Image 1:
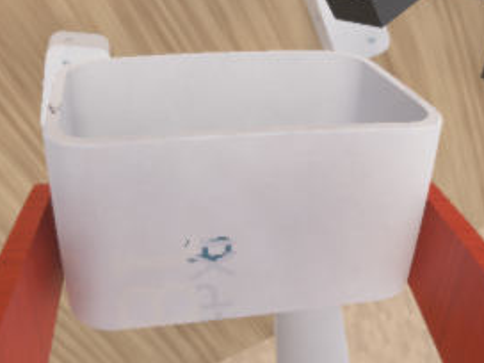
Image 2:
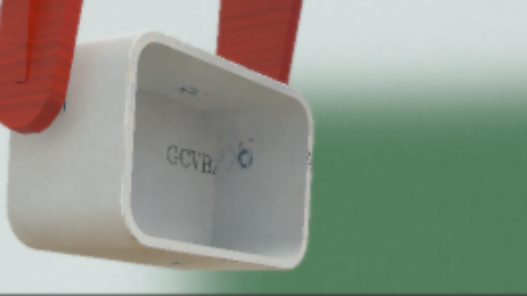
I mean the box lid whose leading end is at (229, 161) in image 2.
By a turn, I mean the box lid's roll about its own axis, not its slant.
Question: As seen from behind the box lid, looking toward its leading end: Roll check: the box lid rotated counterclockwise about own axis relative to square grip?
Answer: No

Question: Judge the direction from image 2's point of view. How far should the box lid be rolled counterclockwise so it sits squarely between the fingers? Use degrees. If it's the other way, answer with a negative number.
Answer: -6

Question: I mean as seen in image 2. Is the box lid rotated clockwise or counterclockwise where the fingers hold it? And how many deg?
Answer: Counterclockwise, 6°

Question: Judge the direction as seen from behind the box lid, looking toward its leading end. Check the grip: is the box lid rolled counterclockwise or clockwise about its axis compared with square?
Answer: Clockwise
